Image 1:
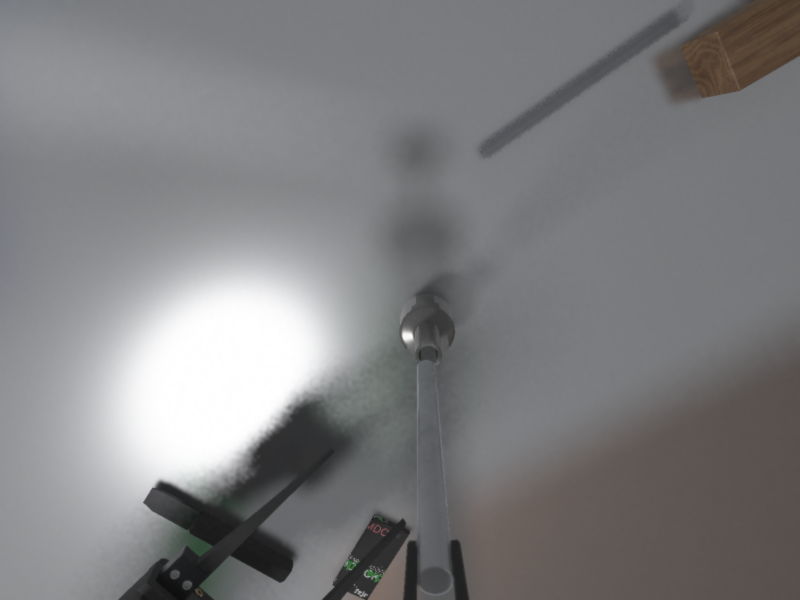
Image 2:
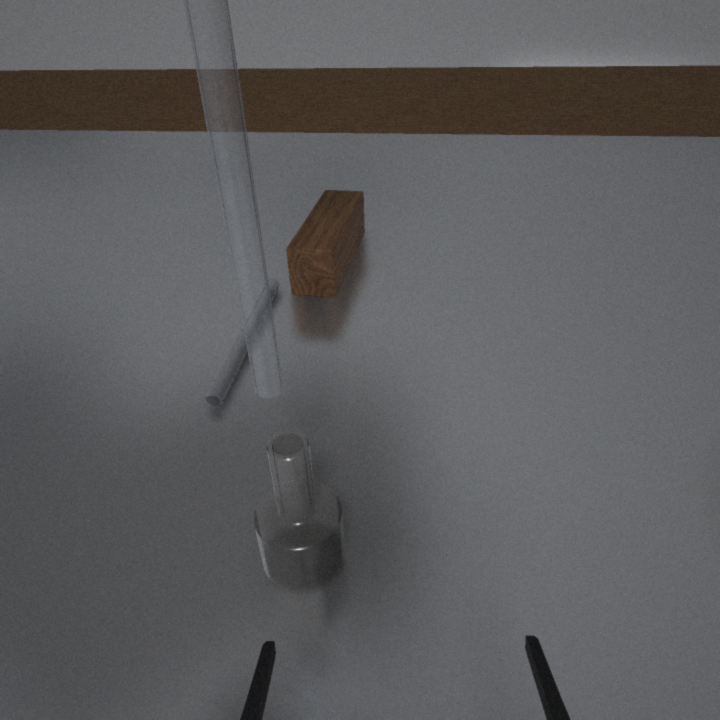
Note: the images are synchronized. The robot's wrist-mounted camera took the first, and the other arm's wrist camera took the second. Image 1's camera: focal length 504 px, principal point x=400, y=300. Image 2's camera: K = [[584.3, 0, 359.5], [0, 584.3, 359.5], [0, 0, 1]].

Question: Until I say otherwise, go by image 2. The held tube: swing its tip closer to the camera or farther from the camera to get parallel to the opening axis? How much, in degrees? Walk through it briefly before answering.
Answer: If it were straight, the held tube would be seen about 52° from end-on
It's seen about 52° from end-on
Its back end leans 52 - 52 = 0°
So: 0°
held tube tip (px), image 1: x=426, y=368
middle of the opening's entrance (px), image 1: x=428, y=355
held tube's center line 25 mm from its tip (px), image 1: x=427, y=393
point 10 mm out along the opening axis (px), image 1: x=428, y=363
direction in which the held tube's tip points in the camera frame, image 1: [0.03, -0.28, 0.96]
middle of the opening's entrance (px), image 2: x=287, y=444
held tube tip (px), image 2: x=269, y=389
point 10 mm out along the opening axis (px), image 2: x=284, y=421
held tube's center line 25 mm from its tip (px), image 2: x=257, y=318
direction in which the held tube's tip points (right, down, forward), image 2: [0.03, 0.80, 0.59]
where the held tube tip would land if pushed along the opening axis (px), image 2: x=278, y=443
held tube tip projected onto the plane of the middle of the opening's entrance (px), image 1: x=425, y=350
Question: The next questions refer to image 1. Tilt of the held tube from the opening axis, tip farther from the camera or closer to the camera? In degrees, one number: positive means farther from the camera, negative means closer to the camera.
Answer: 0
